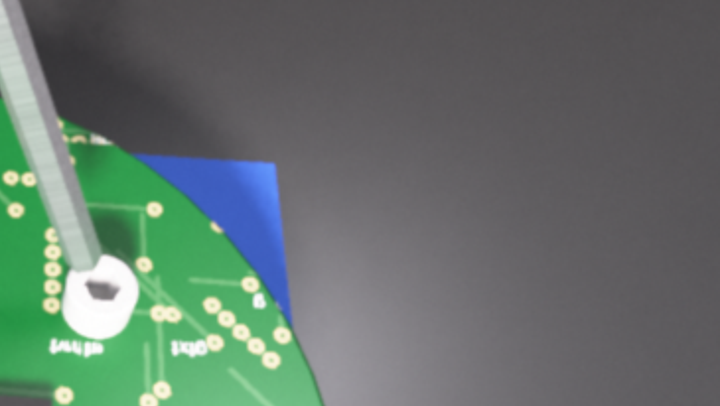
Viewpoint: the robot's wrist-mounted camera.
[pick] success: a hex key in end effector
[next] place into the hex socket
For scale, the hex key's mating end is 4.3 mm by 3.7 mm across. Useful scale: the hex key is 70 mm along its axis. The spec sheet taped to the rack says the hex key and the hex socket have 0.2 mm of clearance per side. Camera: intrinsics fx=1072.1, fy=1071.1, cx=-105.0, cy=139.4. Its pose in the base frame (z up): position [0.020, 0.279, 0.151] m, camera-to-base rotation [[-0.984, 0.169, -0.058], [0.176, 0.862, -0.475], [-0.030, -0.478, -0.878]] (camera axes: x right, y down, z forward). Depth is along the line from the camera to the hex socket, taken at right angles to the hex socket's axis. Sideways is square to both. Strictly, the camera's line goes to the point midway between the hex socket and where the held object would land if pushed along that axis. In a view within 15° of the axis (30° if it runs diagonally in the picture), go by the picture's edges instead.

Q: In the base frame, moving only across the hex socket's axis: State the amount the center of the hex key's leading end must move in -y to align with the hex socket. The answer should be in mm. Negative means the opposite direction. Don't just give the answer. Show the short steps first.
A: Move right ≈ 2.9 mm, along [-0.86, 0.51, 0.02]
Move away from the camera ≈ 1.0 mm, along [-0.51, -0.86, -0.08]
y: 2.9 × 0.51 + 1.0 × -0.86 = 0.6 mm
Answer: -0.6
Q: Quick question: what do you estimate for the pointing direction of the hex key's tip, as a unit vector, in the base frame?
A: [-0.25, 0.21, -0.95]
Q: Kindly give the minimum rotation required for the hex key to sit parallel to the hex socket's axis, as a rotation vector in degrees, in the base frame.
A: [-8, -16, -1]
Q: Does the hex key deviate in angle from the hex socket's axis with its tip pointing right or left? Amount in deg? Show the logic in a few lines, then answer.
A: Tip at [84, 259]
30 mm back along its center line: [27, 100]
If it were straight, that would be at [125, 113]
The difference has a component of 97.8 px left
At about 10.78 px/mm, that's 97.8 / 10.78 = 9.1 mm
Its rear end leans asin(9.1 / 30) = 18° that way, so its tip points right
Answer: 18° right
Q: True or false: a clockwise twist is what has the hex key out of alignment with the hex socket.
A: False
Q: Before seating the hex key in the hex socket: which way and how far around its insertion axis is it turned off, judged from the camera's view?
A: counterclockwise 6°
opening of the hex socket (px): [102, 284]
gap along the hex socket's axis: 6.6 mm
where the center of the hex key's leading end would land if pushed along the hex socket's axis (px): [77, 284]
